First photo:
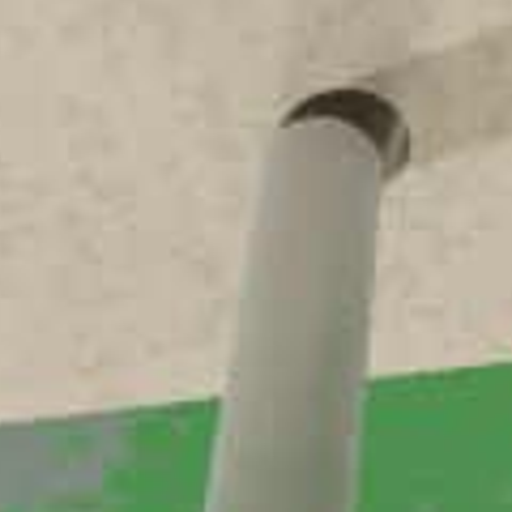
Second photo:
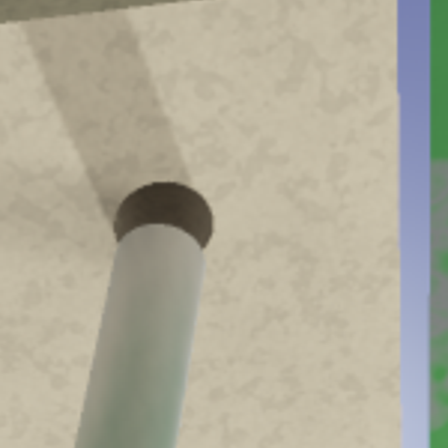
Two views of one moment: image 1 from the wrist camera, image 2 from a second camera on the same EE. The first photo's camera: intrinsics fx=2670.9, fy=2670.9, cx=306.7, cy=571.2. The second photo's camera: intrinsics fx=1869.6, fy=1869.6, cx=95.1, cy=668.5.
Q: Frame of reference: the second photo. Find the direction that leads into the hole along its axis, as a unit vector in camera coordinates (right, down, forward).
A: [-0.01, -0.71, 0.70]

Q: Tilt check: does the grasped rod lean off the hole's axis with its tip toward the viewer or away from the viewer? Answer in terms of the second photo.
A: Toward

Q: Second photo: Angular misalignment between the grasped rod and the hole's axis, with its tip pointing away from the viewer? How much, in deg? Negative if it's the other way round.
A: -3

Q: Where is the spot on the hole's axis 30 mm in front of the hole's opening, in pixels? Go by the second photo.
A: (176, 439)

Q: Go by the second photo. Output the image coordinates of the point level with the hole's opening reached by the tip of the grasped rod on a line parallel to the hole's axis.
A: (160, 239)

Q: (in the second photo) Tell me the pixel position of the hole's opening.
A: (163, 225)

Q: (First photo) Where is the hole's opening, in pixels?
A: (344, 144)

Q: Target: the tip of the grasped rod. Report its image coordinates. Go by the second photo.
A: (161, 255)

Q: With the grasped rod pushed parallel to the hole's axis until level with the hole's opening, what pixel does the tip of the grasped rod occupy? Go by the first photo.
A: (322, 141)

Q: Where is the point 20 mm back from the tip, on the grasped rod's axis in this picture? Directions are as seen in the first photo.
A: (302, 329)

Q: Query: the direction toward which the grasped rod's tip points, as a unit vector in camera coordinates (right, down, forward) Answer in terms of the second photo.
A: [0.14, -0.75, 0.64]

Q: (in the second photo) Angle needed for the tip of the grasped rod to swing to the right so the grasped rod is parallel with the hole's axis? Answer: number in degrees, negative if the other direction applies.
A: -9

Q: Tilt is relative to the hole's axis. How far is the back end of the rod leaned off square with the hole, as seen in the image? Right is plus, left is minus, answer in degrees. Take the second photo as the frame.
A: -9°

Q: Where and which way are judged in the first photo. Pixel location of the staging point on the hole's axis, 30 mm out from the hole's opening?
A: (352, 455)

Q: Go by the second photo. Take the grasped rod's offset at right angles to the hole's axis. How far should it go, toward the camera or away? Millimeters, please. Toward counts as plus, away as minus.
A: +1 mm

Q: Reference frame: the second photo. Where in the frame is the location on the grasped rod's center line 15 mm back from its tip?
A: (140, 366)

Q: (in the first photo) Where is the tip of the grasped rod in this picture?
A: (322, 165)
